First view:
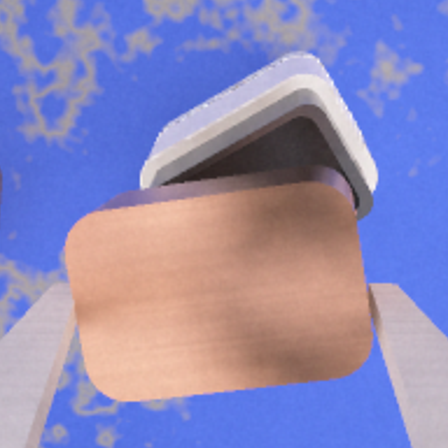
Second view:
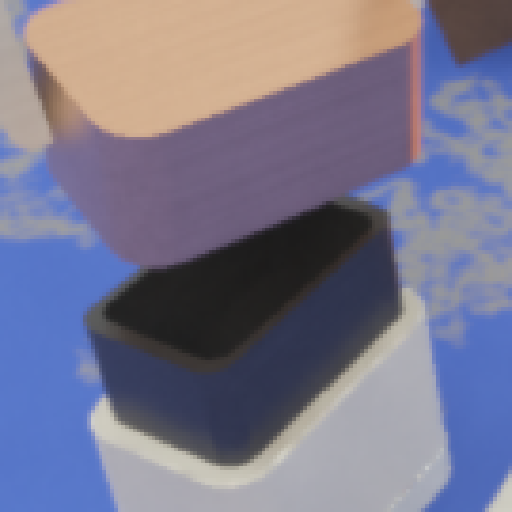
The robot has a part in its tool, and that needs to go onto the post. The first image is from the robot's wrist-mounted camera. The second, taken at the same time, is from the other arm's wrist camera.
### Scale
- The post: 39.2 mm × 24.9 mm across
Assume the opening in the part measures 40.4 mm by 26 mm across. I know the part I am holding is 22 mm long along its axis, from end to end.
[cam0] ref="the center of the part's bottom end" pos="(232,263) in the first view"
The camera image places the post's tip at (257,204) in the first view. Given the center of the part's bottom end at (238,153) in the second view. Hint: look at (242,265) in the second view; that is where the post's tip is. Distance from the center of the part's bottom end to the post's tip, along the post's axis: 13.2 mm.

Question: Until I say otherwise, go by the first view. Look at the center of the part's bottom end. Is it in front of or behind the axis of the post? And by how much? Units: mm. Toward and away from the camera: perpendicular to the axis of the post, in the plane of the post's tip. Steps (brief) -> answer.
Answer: The first view: leading end at (232,263), post at (257,204)
The second view: leading end at (238,153), post at (242,265)
Let g be the gap along the axis, d the offset away from the first view's camera, and s the offset to the right in the first view
s ≈ -3.8 mm
In the first view it looks 10.7 mm out along the axis: 0.29 g + 0.96 d + 0.04 s = 10.7
In the second view it looks 15.1 mm out along the axis: 0.8 g + 0.6 d - 0.07 s = 15.1
Solving: g = 13.0 mm, d = 7.4 mm
Answer: Behind, 7.4 mm

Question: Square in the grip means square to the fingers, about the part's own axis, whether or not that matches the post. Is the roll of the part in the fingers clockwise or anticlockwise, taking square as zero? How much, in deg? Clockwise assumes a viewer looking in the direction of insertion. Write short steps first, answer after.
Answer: Across its leading end, its midline runs from (109,279) to (360,246)
Square in the fingers, that would run from (107,259) to (361,266)
So it's rolled about 9° anticlockwise
Answer: Anticlockwise, 9 degrees

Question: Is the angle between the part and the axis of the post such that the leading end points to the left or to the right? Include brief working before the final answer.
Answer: Leading end at (232,263)
20 mm back along its center line: (218,292)
If it were straight, that would be at (227,308)
The difference has a component of 10.3 px to the left
At about 6.42 px/mm, that's 10.3 / 6.42 = 1.6 mm
Its tail end leans asin(1.6 / 20) = 5° that way, so its leading end points to the right
Answer: Right

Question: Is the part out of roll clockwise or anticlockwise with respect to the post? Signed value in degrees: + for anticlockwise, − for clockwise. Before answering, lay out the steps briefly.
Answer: Across its leading end, its midline runs from (109,279) to (360,246)
Matched to the post, that would run from (125,321) to (344,201)
So it's rolled about 21° clockwise
Answer: -21

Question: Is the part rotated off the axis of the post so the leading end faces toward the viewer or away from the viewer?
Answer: Away

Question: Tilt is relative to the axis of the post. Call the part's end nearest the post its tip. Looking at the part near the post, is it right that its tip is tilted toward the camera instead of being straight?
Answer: No

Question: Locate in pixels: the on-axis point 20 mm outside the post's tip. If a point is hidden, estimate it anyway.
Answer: (255,238)

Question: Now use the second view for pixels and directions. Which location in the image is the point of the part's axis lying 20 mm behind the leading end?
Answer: (228,35)

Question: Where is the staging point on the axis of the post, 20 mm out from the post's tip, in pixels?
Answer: (215,146)

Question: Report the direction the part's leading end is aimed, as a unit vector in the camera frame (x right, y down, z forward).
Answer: [-0.10, 0.77, 0.63]

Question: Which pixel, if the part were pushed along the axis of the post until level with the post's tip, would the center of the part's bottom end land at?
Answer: (255,228)

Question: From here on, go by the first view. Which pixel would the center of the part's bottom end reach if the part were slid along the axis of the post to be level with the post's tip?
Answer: (234,238)

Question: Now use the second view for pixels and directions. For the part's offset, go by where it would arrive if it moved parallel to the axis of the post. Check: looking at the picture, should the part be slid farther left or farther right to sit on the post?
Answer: Farther left

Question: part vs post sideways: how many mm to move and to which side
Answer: 2.8 mm, left
